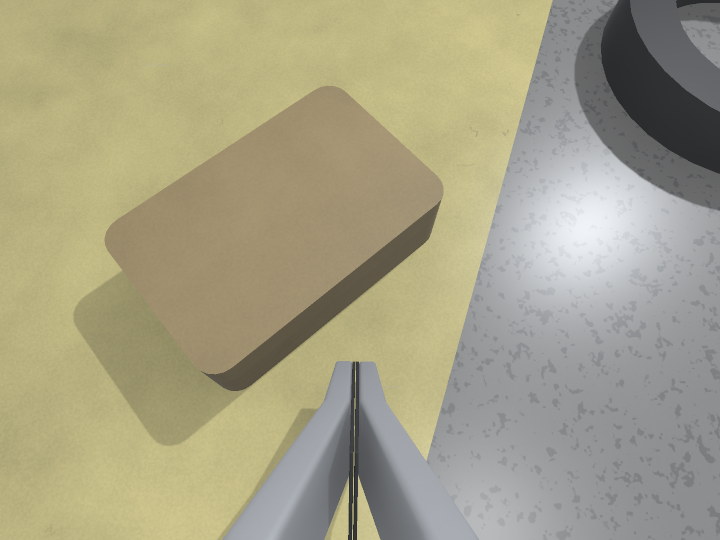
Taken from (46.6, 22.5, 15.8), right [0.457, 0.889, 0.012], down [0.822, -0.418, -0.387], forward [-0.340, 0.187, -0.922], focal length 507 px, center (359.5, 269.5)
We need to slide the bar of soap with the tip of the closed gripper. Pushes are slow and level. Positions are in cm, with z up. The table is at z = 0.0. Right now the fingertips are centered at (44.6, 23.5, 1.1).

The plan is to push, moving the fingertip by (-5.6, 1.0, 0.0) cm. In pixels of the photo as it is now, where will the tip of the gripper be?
(305, 226)

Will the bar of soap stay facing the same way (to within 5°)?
No

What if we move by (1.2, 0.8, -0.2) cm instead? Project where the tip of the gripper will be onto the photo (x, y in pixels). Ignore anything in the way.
(400, 421)
